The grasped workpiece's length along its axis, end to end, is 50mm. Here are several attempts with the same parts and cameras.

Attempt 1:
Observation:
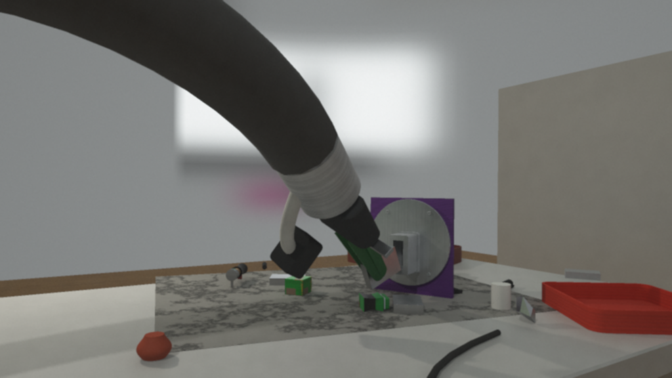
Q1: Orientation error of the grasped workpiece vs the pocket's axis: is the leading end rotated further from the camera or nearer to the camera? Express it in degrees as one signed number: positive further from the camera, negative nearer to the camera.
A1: -29
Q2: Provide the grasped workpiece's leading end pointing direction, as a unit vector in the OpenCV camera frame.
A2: [0.76, -0.38, 0.52]

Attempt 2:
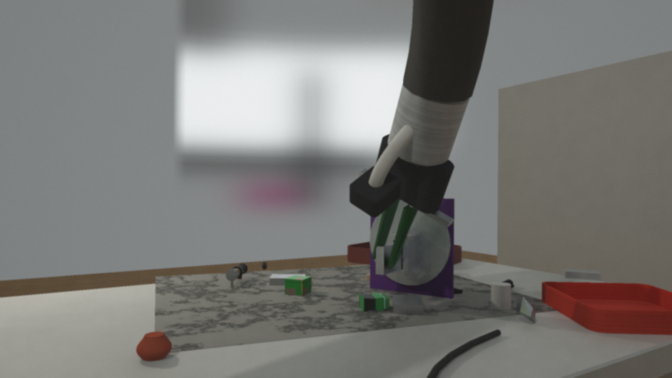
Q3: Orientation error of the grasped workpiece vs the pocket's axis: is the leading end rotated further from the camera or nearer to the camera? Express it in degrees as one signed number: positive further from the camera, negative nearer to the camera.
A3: 0
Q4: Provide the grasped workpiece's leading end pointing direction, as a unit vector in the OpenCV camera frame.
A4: [0.53, 0.01, 0.85]

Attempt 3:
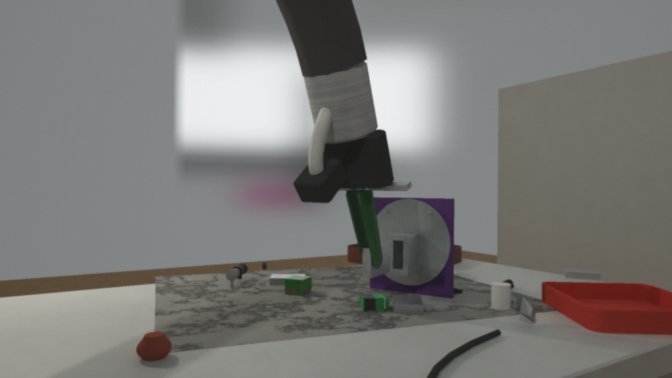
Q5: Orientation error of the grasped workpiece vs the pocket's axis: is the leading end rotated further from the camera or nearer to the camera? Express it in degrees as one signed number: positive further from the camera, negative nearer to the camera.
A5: 0
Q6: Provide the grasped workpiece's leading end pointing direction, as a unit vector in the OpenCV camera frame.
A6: [0.52, 0.01, 0.85]

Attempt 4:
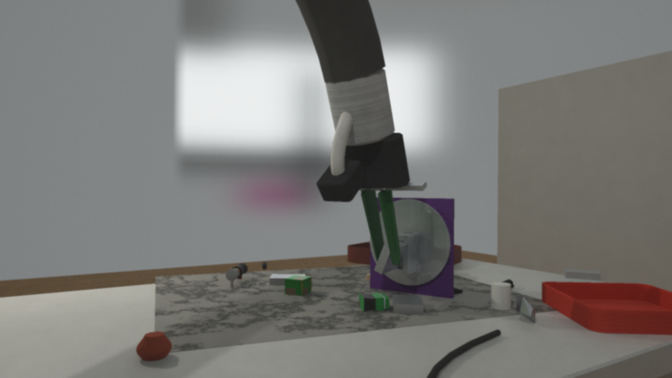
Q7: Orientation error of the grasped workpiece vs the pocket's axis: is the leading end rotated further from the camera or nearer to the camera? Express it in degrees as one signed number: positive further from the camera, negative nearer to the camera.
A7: 1
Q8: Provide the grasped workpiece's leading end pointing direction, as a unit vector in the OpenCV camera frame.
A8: [0.51, 0.00, 0.86]

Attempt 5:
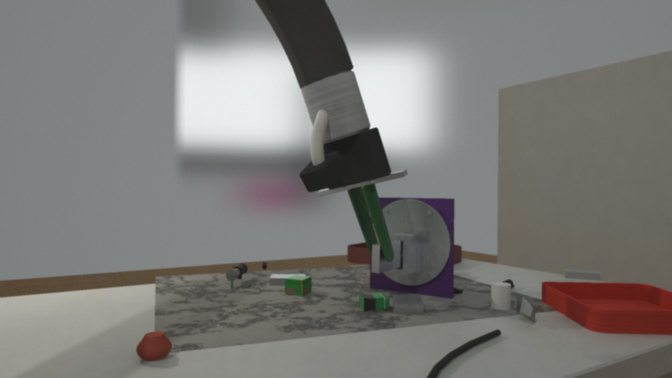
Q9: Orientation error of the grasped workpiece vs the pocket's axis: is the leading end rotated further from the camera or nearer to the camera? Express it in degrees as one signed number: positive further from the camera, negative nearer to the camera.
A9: -5
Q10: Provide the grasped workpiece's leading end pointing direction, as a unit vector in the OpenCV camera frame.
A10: [0.60, -0.02, 0.80]

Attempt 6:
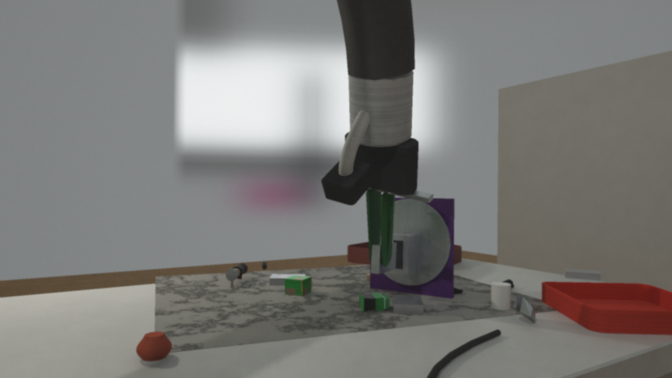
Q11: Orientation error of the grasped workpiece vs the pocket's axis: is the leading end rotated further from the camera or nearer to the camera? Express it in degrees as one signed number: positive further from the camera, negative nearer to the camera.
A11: 3
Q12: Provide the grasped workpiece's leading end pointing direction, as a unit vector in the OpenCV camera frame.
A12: [0.48, 0.04, 0.87]

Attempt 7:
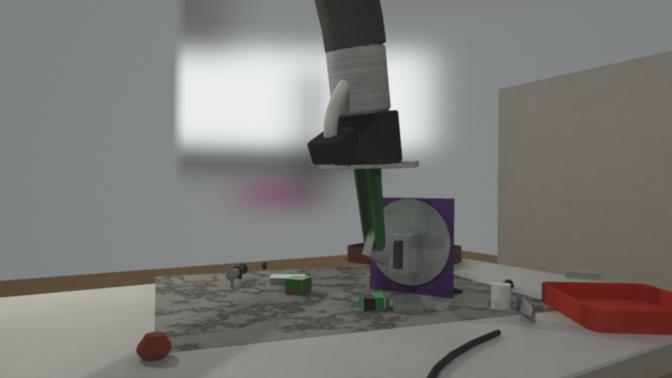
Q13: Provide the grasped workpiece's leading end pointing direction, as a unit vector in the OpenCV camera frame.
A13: [0.49, 0.36, 0.79]
